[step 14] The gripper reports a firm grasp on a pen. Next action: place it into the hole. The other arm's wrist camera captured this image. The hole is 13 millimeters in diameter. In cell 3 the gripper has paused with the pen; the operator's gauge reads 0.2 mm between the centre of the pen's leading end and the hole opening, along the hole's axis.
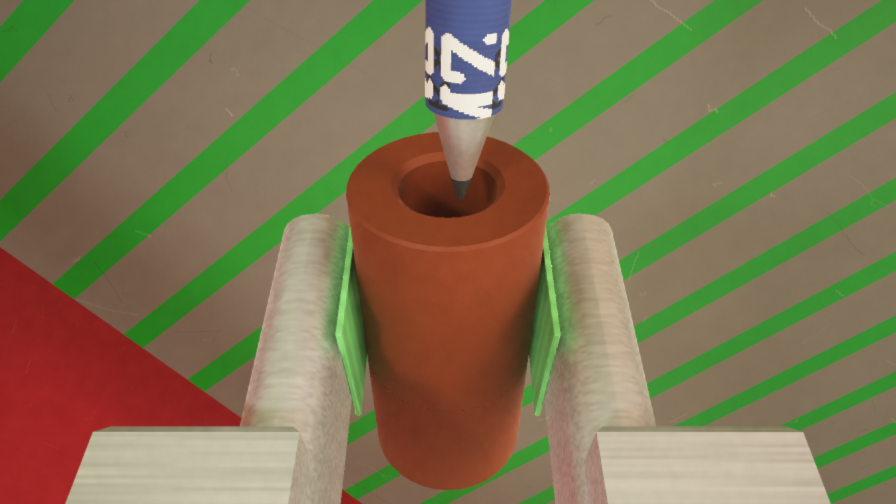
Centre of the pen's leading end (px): x=460, y=197
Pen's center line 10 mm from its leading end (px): x=463, y=123
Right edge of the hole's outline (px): x=498, y=182
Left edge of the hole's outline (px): x=397, y=182
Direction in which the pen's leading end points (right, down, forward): [-0.02, 0.80, 0.59]
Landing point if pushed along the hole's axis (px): x=460, y=198
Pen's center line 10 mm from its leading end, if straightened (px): x=461, y=126
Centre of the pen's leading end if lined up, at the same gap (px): x=447, y=181

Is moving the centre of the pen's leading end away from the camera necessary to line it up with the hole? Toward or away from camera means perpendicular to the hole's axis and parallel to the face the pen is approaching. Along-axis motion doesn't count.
Yes

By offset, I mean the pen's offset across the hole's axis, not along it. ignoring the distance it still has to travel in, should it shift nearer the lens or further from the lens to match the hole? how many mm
further from the lens, 3.5 mm

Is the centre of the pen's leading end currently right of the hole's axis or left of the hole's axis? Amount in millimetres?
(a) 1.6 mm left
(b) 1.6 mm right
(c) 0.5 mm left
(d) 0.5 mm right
b

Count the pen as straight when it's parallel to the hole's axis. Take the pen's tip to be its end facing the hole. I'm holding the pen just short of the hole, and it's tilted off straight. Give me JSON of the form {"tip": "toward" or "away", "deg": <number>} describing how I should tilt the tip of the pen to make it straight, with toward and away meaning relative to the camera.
{"tip": "away", "deg": 5}

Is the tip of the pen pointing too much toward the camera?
Yes
